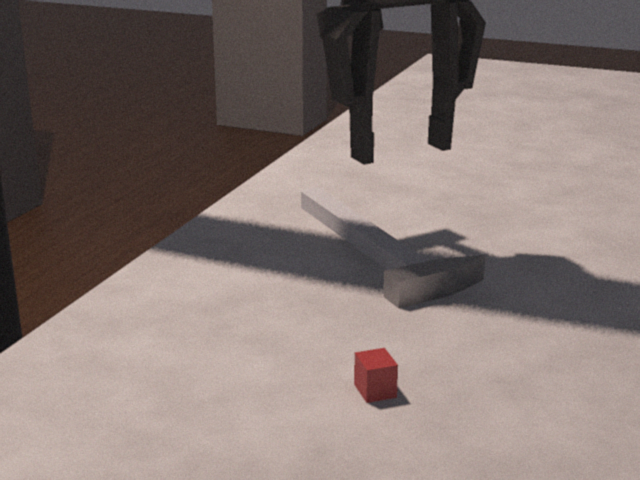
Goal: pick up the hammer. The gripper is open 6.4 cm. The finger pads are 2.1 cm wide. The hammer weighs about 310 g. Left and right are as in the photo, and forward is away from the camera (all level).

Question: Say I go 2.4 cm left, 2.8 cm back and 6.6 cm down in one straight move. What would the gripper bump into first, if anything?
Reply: Nothing
